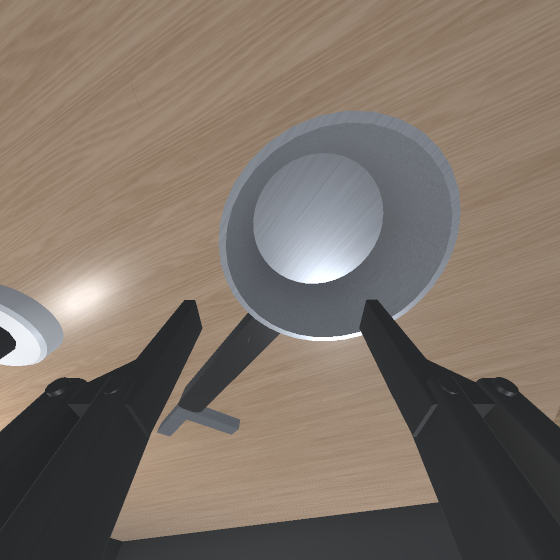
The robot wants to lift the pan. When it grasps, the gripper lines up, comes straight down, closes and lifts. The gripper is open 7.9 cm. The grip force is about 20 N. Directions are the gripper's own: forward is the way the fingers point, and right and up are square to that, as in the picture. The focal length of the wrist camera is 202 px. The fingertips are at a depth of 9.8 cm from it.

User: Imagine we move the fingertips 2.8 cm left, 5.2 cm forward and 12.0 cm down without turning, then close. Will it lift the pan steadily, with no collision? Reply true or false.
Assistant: false

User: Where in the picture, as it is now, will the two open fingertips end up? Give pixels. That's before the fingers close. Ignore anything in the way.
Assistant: (213, 375) and (292, 375)

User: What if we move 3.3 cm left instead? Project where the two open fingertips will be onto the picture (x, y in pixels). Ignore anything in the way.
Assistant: (131, 315) and (294, 314)

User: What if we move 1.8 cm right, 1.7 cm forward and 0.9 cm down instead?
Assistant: (243, 308) and (380, 308)

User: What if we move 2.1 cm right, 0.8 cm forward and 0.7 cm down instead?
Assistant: (245, 316) and (393, 316)

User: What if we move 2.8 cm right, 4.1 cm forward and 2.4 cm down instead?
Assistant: (264, 303) and (374, 303)

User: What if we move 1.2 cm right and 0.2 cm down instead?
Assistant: (224, 318) and (386, 318)

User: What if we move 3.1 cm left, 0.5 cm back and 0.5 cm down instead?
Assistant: (131, 329) and (298, 329)

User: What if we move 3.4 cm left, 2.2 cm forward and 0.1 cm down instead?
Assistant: (154, 291) and (290, 291)
